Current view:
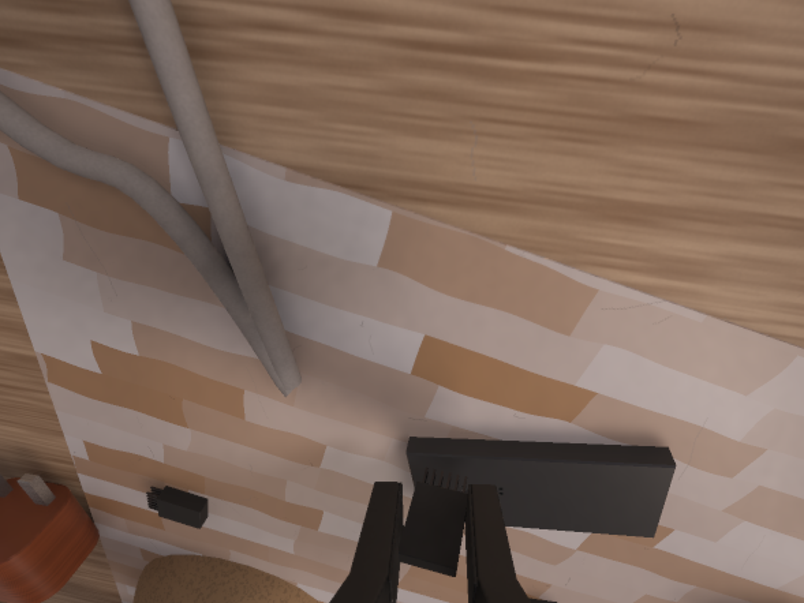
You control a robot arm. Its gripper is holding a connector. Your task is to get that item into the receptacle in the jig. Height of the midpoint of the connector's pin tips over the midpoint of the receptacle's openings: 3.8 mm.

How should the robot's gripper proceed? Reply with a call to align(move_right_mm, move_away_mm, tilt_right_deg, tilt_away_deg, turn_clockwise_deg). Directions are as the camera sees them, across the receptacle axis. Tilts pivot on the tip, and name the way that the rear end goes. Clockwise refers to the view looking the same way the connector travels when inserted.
align(12.1, 12.2, 6, -4, -7)
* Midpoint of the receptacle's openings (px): (482, 490)
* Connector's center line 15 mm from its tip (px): (435, 523)
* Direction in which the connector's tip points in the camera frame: [0.23, -0.56, 0.79]
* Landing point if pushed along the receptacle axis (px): (447, 463)
